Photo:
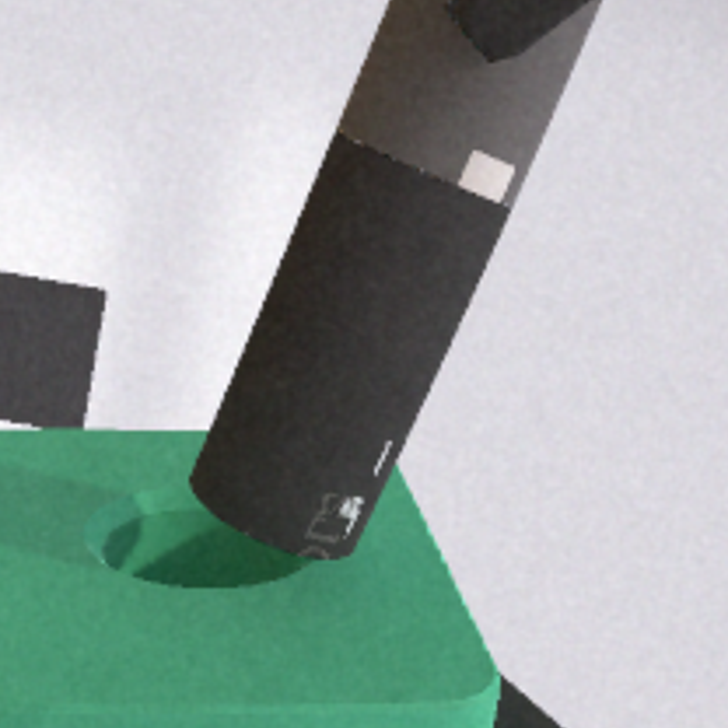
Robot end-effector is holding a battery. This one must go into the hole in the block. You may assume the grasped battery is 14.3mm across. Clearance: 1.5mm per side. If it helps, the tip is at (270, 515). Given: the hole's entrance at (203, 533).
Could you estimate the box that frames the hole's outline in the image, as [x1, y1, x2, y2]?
[102, 493, 305, 578]
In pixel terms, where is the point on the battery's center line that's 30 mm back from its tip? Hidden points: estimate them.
(425, 164)
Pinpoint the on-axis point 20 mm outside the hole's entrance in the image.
(210, 303)
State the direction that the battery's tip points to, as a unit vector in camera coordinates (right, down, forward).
[-0.36, 0.87, 0.34]
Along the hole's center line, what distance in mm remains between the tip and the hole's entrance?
4.3 mm
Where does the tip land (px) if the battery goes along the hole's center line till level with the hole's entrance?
(268, 564)
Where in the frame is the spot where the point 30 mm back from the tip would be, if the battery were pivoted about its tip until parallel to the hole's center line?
(288, 134)
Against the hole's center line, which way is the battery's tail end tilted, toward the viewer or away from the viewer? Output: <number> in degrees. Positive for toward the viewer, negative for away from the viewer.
-3
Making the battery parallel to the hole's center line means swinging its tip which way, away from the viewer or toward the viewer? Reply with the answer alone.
Away
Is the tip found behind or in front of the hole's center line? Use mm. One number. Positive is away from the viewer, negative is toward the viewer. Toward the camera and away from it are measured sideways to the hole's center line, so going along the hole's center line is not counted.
-5.5
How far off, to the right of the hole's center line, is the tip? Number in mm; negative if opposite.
+5.4
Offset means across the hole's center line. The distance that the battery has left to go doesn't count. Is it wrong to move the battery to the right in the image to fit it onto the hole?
Yes
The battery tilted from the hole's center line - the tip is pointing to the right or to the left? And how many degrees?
Left, 20 deg
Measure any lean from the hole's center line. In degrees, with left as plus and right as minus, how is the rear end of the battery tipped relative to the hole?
-20°
